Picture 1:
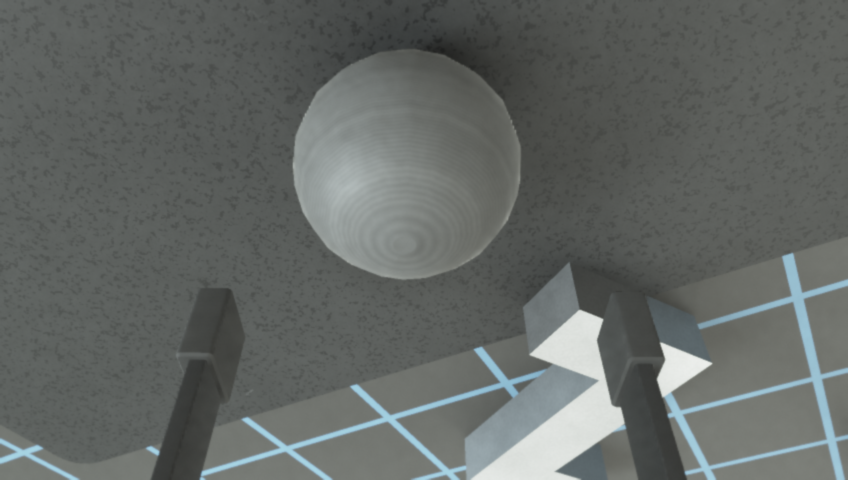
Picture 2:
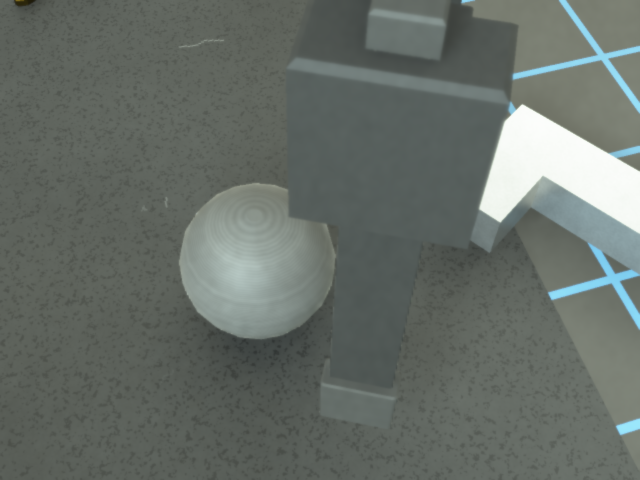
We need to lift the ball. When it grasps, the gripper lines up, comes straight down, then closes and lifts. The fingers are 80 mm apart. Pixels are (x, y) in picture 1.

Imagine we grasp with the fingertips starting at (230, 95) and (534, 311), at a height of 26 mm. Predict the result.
It's held firmly, and lifts cleanly.
